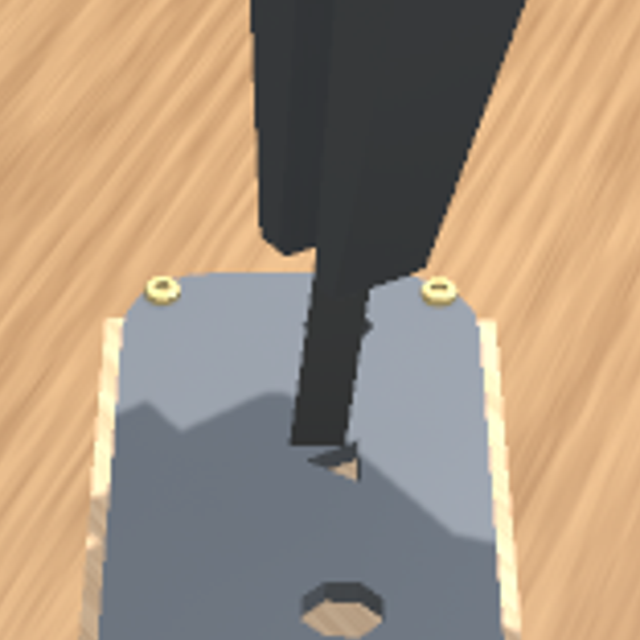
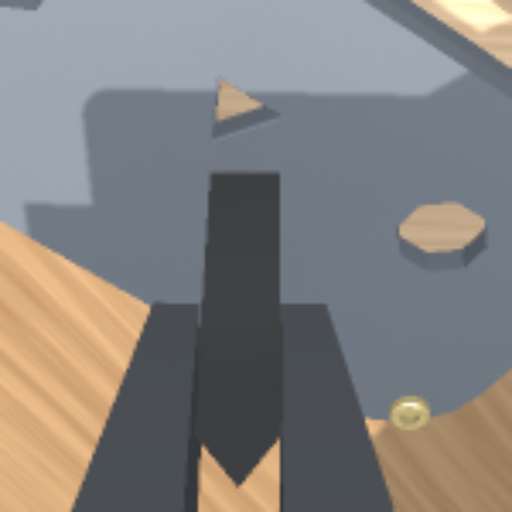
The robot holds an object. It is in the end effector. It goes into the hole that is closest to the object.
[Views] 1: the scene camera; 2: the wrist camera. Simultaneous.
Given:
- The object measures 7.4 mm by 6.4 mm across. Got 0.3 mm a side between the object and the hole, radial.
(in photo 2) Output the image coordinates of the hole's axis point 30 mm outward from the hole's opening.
[216, 297]
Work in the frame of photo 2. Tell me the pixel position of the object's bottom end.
[244, 189]
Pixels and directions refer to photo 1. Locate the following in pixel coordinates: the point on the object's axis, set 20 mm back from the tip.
[333, 313]
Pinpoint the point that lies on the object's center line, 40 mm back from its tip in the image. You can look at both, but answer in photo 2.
[238, 442]
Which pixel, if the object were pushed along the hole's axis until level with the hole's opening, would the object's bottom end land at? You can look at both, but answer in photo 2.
[248, 149]
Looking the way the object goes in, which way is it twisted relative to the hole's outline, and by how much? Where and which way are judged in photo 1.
Counterclockwise, 36°
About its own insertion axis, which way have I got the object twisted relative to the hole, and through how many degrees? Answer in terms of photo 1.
Counterclockwise, through 36 degrees.
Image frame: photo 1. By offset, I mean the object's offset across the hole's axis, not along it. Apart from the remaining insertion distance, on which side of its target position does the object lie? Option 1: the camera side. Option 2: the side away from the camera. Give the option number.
1
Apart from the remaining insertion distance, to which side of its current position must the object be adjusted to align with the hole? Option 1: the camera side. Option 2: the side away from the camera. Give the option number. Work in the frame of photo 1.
2
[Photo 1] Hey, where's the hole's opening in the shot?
[340, 459]
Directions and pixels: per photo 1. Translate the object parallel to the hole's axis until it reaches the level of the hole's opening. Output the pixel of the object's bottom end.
[314, 477]
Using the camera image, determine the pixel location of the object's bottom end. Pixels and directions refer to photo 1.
[315, 436]
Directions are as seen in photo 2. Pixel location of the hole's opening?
[238, 113]
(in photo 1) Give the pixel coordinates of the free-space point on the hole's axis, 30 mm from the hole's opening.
[344, 277]
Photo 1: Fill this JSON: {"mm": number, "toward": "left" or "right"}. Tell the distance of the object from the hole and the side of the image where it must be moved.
{"mm": 3.3, "toward": "right"}
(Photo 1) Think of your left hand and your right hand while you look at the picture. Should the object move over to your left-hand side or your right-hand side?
It should move over to the right-hand side.
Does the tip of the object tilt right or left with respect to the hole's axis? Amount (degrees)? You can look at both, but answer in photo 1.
left, 6°
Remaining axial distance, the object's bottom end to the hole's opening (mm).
7.1 mm
